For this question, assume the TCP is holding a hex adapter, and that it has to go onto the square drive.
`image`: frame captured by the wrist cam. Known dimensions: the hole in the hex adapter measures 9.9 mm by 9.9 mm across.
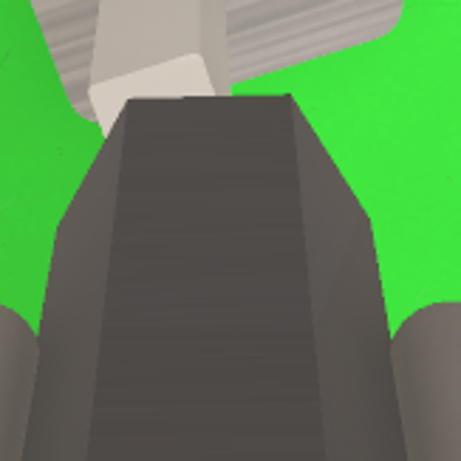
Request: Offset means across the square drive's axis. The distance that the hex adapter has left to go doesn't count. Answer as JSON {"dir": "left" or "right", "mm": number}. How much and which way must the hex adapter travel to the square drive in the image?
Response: {"dir": "left", "mm": 4}
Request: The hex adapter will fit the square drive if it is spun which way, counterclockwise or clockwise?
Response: counterclockwise
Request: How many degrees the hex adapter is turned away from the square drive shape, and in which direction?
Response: 16° clockwise
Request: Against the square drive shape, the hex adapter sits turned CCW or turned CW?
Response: CW
